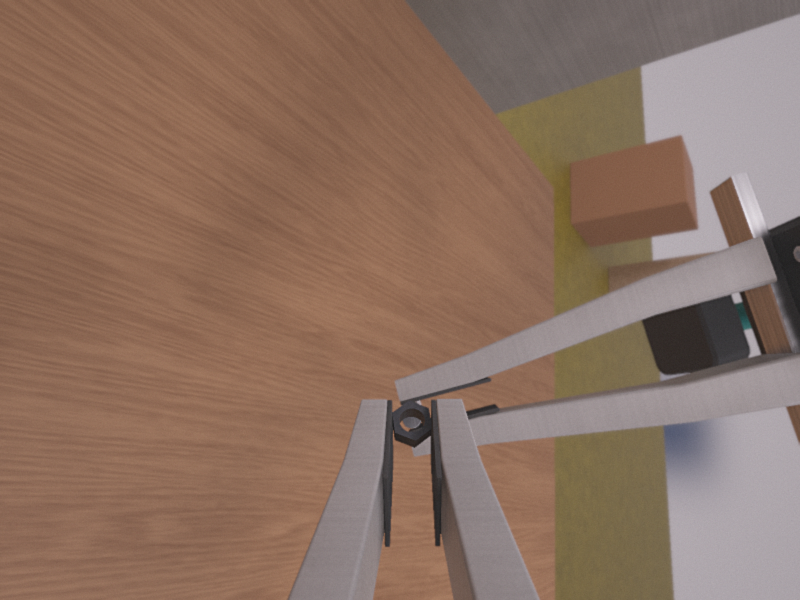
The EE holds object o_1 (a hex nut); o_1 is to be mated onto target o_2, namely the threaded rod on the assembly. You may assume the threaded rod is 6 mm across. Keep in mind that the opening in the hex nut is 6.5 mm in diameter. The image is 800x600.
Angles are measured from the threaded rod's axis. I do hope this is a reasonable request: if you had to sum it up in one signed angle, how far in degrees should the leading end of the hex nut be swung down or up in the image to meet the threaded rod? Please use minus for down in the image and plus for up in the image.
+29°

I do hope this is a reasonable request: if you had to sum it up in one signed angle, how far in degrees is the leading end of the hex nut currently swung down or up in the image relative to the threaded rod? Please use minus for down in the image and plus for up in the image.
-29°

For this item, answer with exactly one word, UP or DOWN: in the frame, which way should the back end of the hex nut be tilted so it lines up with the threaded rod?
DOWN

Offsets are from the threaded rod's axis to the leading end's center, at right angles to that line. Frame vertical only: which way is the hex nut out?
Toward the bottom

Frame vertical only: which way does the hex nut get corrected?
Toward the top

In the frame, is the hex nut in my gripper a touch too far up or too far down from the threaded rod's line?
down
